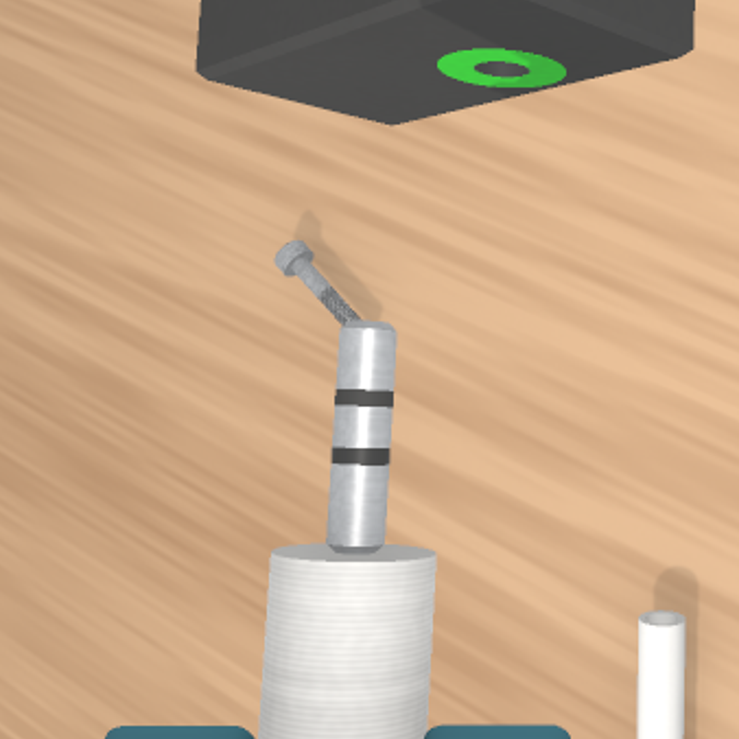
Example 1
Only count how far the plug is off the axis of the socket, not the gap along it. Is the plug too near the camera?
Yes

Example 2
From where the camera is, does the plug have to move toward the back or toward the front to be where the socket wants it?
back

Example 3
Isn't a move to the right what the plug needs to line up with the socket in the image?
Yes
